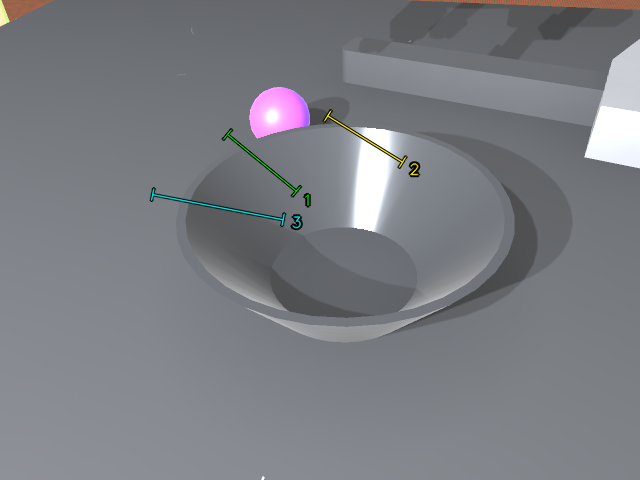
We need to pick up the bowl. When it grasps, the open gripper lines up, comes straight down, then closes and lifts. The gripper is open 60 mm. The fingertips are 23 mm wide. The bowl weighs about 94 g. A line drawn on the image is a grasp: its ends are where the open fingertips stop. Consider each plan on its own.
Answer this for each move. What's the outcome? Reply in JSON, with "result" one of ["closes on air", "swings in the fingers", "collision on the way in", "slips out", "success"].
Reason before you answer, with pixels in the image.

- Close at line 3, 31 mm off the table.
Open fingertips: [152, 194] and [283, 219]
Way in: clear.
The fingers overlap it by 10 mm from their tips.
Width at the pads: 12 mm
Once gripped, the pads press on it about 20° from head-on.
Weight: about 94 g
Center of mass: [343, 248], 57 mm horizontally from the middle of where it's gripped
That's more twist than the pads can resist.
Answer: {"result": "swings in the fingers"}

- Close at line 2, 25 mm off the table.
Open fingertips: [327, 115] and [402, 162]
Way in: a finger hits the bowl at [406, 134].
Answer: {"result": "collision on the way in"}
